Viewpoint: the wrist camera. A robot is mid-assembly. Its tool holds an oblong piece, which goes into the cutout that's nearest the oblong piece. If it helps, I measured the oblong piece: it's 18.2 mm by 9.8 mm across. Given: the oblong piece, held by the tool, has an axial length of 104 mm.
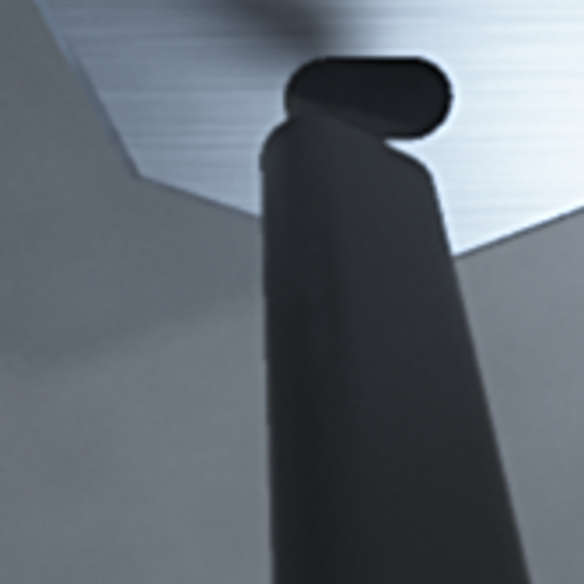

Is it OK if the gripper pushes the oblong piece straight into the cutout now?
Not yet. Swing the oblong piece's back end 2 degrees towards the camera, pivoting on its leading end. Twist it 28 degrees counterclockwise, as seen from its back end. Move the oblong piece 0.0033 m right. Then push it straight in.
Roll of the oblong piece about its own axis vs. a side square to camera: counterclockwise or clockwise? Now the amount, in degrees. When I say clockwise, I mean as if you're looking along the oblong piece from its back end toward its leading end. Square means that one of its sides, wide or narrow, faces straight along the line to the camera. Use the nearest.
36 degrees clockwise
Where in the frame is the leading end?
[349, 177]
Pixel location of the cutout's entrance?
[368, 99]
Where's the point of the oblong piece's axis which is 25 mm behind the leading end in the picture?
[368, 320]
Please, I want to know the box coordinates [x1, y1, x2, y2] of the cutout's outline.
[283, 55, 452, 143]
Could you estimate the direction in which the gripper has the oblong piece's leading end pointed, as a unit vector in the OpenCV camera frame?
[-0.08, -0.51, 0.85]
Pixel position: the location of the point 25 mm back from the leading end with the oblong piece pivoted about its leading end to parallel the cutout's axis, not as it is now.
[368, 310]
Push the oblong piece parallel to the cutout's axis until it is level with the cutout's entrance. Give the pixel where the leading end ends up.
[337, 102]
